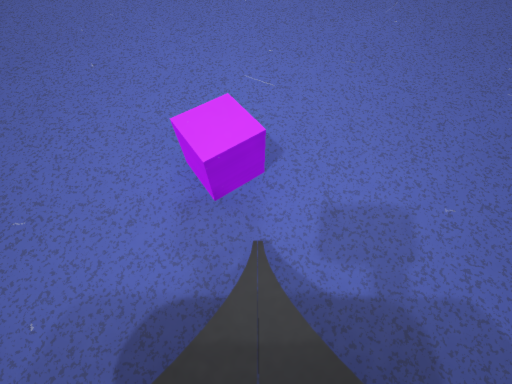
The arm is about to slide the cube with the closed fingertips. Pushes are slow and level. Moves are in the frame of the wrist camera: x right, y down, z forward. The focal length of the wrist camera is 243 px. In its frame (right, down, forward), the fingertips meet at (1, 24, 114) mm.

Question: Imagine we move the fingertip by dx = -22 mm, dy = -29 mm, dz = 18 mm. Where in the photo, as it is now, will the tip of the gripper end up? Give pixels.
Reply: (216, 182)

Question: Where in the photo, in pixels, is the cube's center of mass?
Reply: (221, 147)

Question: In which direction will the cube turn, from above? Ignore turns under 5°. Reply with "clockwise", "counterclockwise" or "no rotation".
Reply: clockwise

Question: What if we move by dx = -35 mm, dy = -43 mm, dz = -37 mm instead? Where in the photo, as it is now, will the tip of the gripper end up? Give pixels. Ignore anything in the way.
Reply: (149, 133)

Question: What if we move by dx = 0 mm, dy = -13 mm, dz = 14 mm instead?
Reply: (257, 212)

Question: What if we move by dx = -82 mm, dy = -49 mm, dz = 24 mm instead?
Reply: (113, 147)

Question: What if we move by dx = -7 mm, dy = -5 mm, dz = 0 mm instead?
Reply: (243, 232)

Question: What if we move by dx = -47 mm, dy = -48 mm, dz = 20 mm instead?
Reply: (172, 148)

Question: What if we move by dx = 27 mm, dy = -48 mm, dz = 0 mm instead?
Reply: (316, 140)
